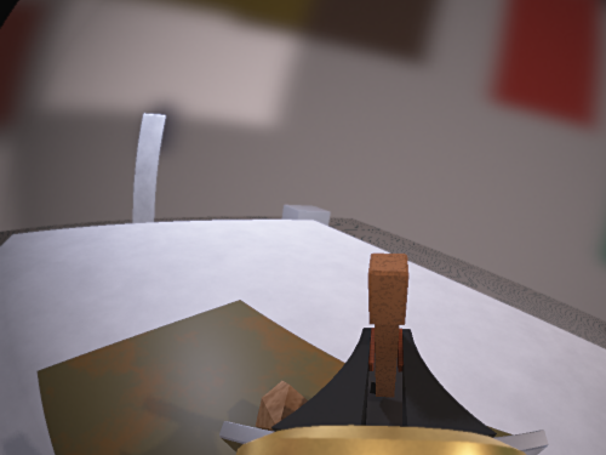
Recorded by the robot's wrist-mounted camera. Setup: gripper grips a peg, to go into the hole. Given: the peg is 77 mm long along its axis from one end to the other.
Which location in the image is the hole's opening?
(379, 388)
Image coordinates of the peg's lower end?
(385, 389)
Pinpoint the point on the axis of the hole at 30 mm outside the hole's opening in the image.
(392, 344)
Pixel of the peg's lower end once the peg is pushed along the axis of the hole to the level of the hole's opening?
(383, 396)
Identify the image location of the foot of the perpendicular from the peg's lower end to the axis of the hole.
(381, 381)
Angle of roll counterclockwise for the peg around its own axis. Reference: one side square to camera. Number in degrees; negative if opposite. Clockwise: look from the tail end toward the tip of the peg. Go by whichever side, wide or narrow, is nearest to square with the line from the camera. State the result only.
0
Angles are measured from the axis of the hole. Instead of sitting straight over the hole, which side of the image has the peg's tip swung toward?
Right
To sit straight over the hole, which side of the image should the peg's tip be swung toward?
Left
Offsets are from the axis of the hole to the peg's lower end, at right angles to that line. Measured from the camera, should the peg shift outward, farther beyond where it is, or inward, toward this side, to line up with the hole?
Outward
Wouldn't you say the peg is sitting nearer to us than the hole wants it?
Yes
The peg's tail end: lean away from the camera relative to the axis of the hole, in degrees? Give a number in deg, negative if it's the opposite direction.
-18
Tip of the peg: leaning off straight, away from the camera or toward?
Away
